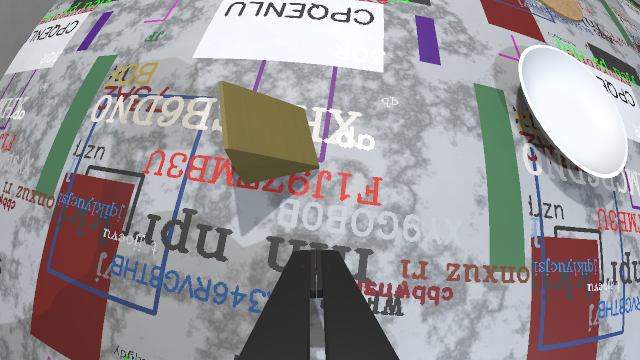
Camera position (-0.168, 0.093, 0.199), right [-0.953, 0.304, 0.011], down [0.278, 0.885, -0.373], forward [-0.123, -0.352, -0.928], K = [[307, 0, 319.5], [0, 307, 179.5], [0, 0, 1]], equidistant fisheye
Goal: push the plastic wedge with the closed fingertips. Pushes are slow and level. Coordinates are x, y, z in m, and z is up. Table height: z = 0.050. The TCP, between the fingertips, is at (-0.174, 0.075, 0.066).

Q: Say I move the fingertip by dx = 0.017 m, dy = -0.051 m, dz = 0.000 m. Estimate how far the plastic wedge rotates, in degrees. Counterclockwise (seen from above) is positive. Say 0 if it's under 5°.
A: -12

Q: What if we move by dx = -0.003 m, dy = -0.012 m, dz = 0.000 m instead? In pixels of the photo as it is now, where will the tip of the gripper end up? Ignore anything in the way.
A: (314, 225)

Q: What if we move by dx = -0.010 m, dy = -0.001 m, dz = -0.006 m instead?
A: (334, 247)
